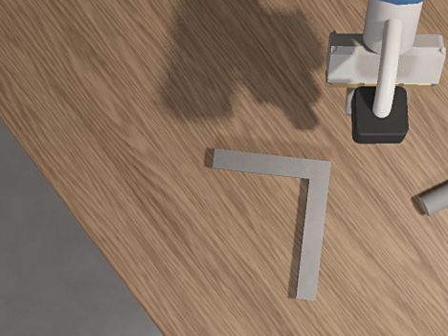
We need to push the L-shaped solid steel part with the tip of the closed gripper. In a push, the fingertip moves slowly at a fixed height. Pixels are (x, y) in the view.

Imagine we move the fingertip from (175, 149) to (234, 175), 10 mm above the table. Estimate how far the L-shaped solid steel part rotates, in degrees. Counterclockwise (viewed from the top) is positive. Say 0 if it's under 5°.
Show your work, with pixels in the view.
In the view, it goes mostly right.
The center of mass is at (292, 202).
The push's line passes through the center of mass.
Pushing right, through the center of mass, slides it with almost no turn.
Answer: 0
